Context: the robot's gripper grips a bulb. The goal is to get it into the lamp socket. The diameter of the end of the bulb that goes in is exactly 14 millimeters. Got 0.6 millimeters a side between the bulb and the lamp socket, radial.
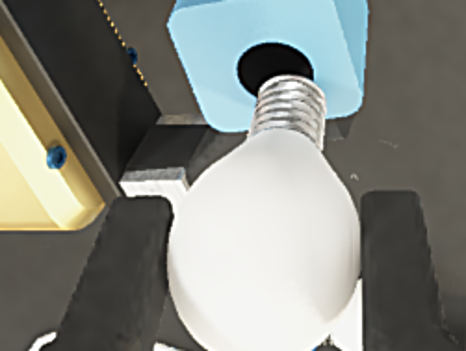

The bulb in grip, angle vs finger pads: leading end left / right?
right
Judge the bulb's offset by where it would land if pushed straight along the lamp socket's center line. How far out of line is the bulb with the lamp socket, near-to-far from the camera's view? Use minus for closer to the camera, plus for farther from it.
+5.2 mm
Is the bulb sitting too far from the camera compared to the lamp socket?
Yes
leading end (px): (292,100)
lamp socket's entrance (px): (275,73)
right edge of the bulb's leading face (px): (326,106)
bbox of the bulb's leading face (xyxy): [258, 73, 326, 126]
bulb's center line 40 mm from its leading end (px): (257,299)
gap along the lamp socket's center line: 0.7 mm
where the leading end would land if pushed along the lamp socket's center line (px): (292,97)
